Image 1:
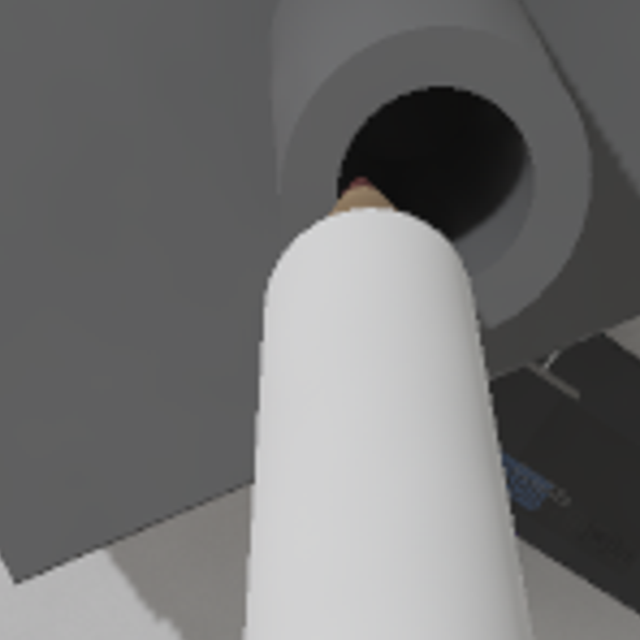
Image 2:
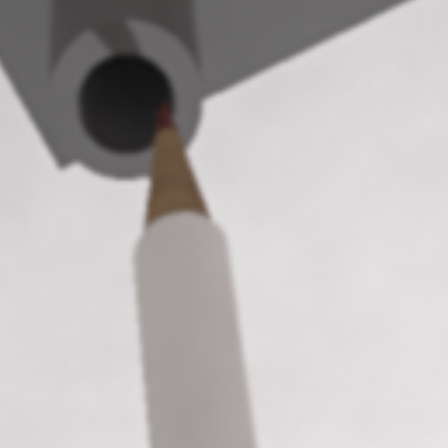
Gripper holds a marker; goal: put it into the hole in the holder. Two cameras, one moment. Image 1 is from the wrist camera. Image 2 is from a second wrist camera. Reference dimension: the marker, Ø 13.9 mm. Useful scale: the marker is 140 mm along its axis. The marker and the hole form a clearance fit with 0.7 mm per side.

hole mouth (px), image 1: (435, 189)
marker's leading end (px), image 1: (361, 186)
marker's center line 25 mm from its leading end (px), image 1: (366, 280)
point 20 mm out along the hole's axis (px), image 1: (457, 262)
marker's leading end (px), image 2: (163, 107)
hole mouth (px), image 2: (126, 106)
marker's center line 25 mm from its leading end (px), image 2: (176, 219)
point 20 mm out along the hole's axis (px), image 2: (129, 194)
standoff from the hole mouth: 0 mm
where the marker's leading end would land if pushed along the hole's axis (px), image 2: (163, 106)
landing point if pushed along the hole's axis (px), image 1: (360, 186)

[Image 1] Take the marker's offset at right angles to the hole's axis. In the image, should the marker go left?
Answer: No

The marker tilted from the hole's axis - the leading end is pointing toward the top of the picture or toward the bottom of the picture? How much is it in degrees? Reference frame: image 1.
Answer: 0°

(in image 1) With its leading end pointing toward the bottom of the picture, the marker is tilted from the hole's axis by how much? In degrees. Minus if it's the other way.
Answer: 0

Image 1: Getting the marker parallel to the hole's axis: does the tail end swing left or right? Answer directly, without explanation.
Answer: right

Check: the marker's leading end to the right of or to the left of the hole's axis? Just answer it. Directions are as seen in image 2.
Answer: right

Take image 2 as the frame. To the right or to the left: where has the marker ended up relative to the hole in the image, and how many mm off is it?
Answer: To the right, 6 mm
